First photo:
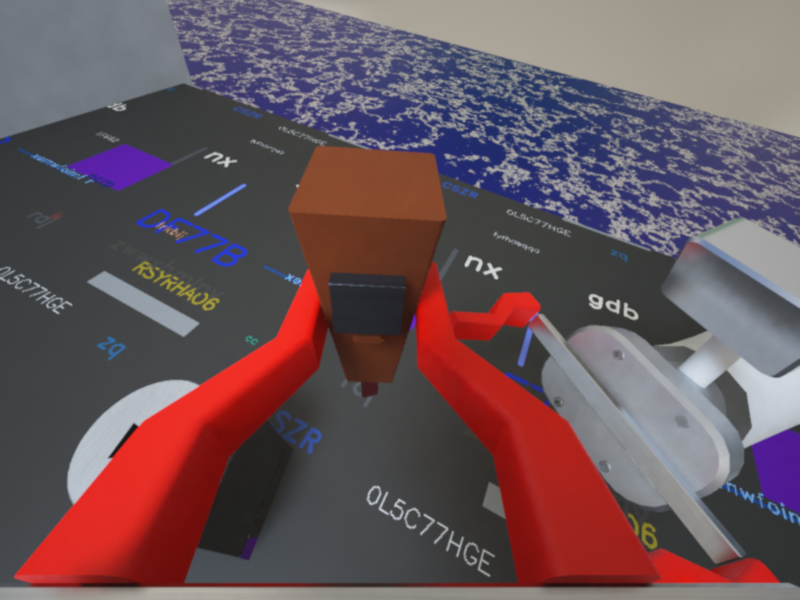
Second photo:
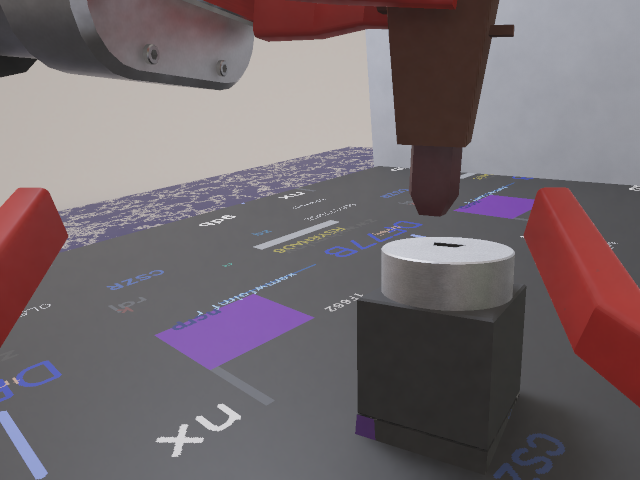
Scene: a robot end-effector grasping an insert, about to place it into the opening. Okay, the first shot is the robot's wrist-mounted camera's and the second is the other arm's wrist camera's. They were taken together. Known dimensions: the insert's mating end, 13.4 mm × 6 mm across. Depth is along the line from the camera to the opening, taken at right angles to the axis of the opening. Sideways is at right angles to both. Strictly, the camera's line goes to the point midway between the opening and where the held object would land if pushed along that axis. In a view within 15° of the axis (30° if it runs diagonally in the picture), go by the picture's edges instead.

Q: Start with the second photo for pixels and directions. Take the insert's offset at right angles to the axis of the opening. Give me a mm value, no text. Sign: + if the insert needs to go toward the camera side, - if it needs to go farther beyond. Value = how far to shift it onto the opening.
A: -111.9
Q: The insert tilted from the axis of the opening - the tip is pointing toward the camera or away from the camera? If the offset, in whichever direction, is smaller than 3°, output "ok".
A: away
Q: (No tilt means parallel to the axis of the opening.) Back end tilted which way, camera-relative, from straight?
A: Toward the camera.
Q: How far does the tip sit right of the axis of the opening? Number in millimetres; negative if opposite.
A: -6.0
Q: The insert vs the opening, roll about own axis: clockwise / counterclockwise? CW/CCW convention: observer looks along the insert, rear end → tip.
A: counterclockwise
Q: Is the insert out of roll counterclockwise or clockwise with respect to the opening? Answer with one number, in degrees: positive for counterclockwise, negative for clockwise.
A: 12
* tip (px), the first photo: (370, 388)
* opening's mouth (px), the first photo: (128, 441)
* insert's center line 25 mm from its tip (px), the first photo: (371, 351)
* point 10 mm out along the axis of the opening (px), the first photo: (113, 433)
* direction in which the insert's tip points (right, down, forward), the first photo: [-0.07, 0.70, 0.71]
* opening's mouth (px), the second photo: (447, 245)
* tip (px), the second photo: (430, 214)
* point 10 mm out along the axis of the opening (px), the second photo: (448, 224)
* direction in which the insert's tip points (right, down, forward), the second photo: [-0.01, 0.96, 0.30]
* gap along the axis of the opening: 29.8 mm
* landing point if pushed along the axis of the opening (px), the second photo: (427, 320)
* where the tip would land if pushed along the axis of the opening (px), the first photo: (376, 418)
